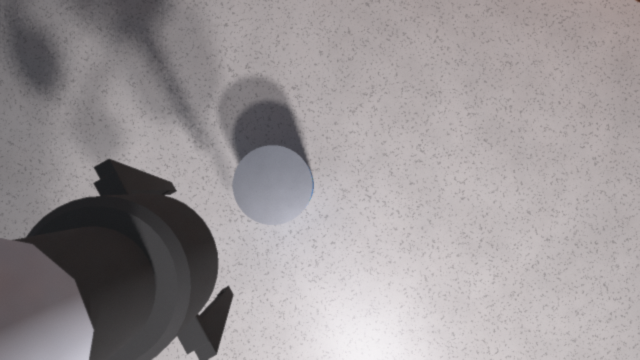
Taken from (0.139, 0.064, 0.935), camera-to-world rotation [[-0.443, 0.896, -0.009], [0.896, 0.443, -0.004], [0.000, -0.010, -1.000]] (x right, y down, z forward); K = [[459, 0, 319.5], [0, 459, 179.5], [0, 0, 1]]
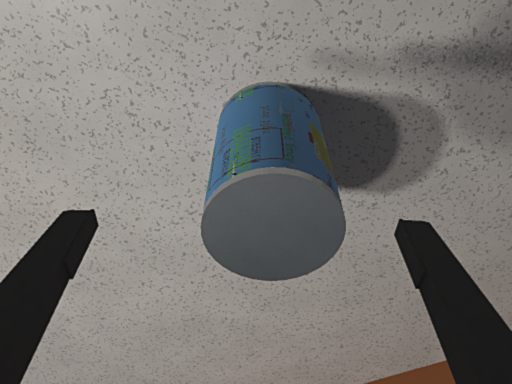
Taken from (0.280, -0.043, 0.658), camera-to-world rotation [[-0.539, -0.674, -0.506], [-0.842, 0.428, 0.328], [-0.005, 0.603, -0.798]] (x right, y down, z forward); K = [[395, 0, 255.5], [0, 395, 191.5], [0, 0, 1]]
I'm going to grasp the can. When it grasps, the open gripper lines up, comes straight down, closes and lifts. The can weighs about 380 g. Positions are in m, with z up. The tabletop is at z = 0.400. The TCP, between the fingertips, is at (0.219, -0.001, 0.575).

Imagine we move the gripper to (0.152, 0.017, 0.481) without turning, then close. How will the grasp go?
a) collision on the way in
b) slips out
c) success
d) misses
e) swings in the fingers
a
